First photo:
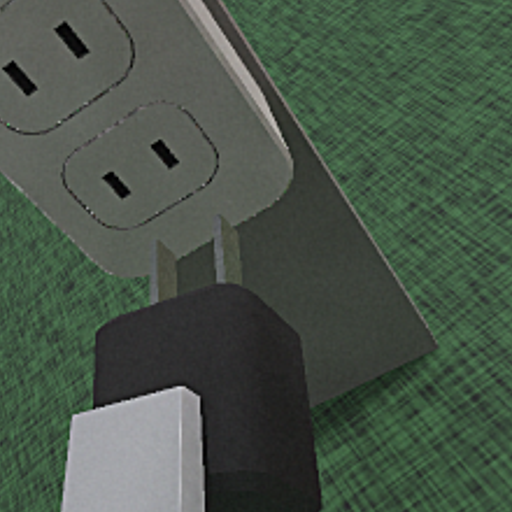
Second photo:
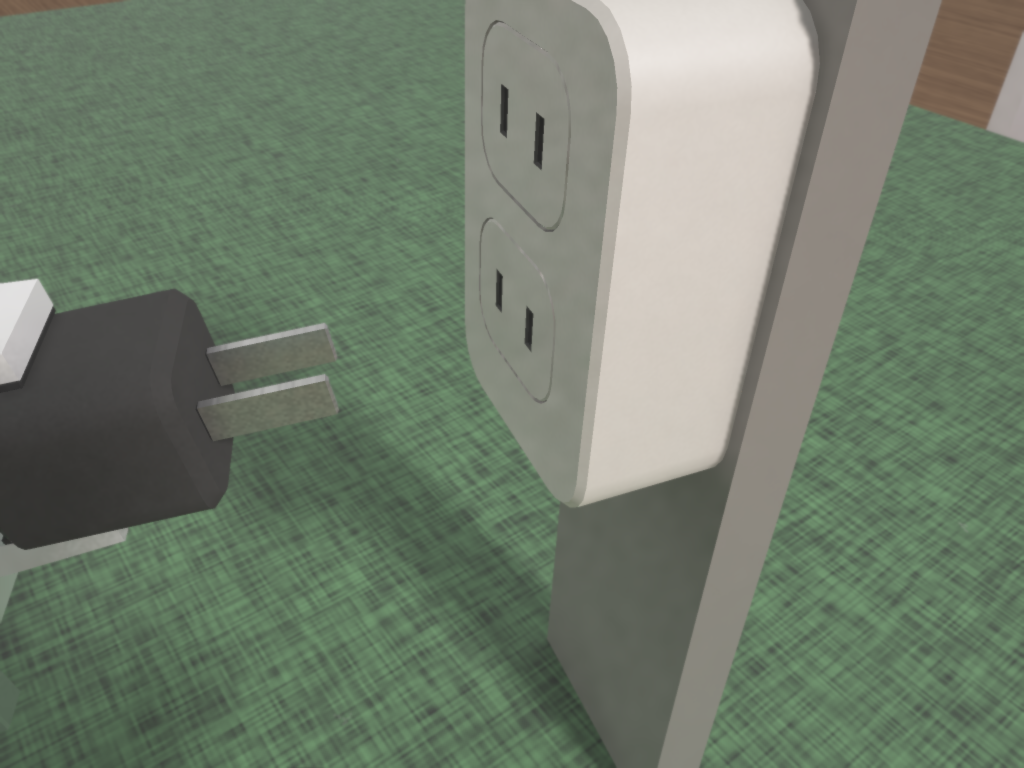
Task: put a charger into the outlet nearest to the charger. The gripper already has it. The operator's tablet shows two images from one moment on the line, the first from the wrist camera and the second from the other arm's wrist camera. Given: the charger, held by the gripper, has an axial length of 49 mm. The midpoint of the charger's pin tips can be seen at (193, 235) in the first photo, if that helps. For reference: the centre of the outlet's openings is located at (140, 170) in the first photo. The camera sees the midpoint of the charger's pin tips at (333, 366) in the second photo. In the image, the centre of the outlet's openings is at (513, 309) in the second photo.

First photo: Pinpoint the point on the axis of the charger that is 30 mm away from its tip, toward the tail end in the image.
(201, 393)

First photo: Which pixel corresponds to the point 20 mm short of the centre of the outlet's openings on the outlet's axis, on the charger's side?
(150, 227)

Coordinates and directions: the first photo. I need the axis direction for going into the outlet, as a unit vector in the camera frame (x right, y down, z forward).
[-0.09, -0.66, 0.75]

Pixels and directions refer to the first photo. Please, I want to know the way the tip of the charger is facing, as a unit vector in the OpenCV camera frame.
[0.00, -0.84, 0.54]

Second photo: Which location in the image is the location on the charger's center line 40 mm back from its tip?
(61, 425)

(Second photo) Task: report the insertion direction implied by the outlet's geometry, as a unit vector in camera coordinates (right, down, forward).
[0.92, -0.22, 0.32]

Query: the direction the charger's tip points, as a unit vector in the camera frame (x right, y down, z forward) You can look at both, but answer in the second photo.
[0.98, -0.21, 0.04]

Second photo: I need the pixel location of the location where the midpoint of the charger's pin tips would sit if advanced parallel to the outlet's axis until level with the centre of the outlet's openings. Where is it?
(538, 323)

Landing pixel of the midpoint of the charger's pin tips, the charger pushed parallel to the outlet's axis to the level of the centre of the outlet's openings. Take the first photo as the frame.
(169, 136)

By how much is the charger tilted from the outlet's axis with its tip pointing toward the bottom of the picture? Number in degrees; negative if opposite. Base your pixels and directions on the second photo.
0

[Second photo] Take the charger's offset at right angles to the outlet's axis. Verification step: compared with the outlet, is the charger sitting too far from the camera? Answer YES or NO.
NO

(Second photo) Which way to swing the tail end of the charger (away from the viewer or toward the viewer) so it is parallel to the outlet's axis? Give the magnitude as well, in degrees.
Toward, 17°

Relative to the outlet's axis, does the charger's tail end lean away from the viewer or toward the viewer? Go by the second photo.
Away

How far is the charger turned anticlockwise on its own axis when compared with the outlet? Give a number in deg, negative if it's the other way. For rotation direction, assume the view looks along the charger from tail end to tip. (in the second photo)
0

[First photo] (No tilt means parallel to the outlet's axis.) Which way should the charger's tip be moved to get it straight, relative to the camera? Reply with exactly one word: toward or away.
away
